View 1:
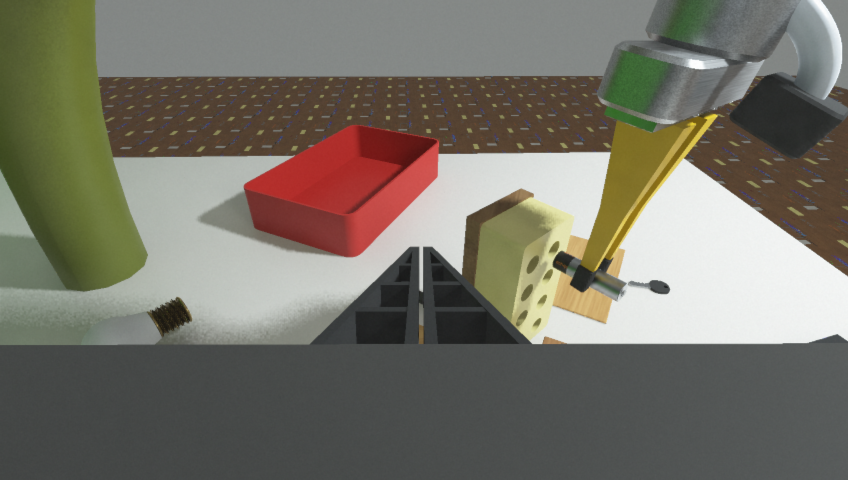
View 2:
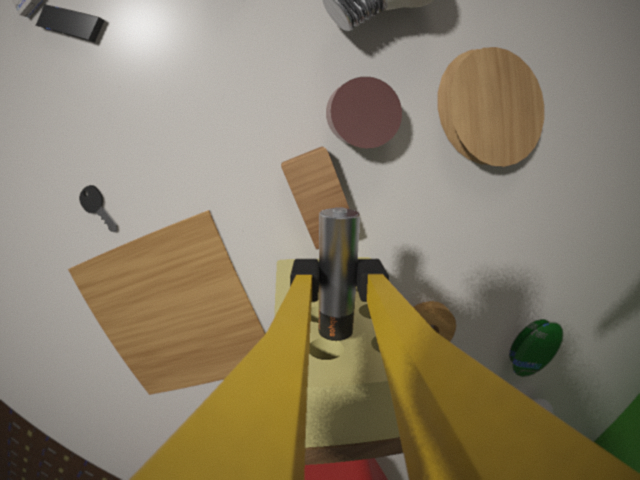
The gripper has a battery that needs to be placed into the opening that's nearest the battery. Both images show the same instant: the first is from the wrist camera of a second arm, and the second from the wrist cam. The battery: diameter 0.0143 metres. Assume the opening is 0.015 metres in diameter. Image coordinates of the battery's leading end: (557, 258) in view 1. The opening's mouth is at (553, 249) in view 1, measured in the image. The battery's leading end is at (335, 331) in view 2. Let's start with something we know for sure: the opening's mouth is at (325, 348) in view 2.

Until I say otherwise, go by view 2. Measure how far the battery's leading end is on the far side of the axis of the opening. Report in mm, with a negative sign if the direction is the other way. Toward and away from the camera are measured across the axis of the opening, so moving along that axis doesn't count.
3.4
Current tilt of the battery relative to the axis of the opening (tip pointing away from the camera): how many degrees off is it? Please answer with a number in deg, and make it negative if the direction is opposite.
0
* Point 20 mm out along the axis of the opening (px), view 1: (577, 261)
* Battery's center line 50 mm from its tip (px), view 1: (622, 292)
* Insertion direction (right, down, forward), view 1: [-0.68, -0.42, 0.60]
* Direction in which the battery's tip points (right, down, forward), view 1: [-0.68, -0.42, 0.60]
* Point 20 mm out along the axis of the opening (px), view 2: (326, 307)
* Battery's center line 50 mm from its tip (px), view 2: (339, 212)
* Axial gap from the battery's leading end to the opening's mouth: 6.5 mm
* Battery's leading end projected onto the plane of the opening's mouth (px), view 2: (335, 343)
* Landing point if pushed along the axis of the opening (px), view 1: (550, 255)
